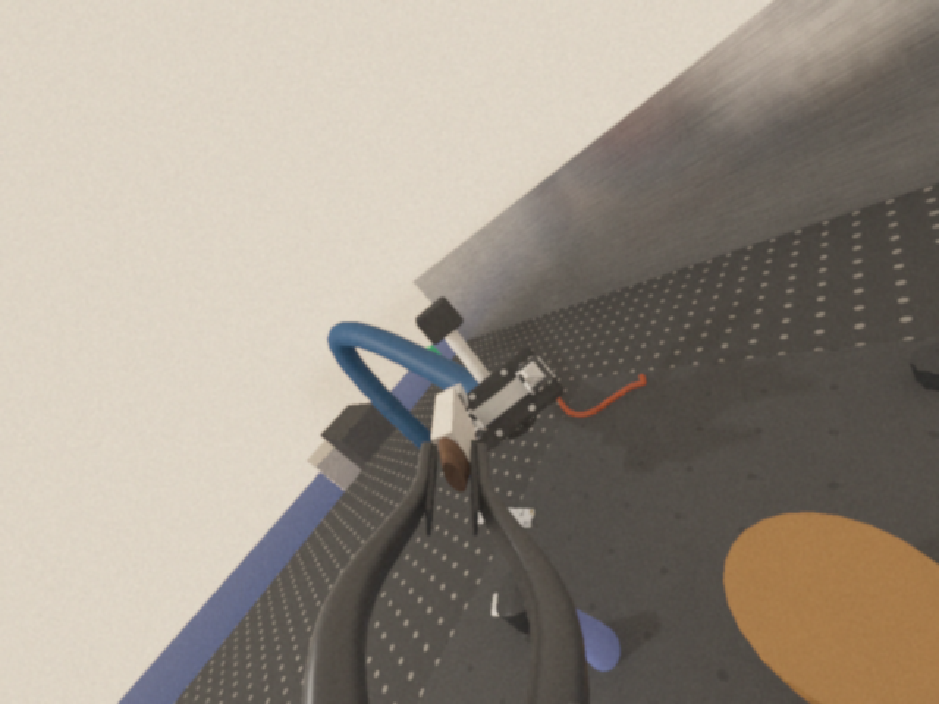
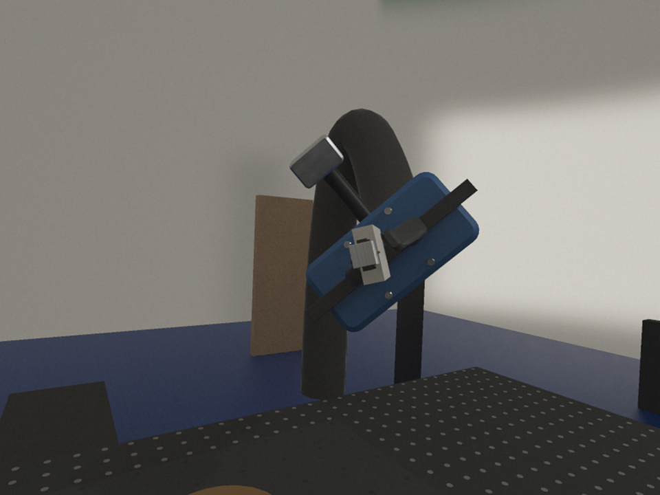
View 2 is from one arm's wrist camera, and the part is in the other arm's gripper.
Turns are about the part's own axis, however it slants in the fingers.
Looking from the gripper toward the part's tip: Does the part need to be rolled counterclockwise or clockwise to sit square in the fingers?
Clockwise

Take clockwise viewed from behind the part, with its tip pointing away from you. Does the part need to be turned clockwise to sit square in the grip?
Yes

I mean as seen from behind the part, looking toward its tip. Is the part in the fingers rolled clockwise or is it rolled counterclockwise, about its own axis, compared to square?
Counterclockwise

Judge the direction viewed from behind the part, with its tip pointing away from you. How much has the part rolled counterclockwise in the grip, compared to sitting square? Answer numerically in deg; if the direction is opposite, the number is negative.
+27
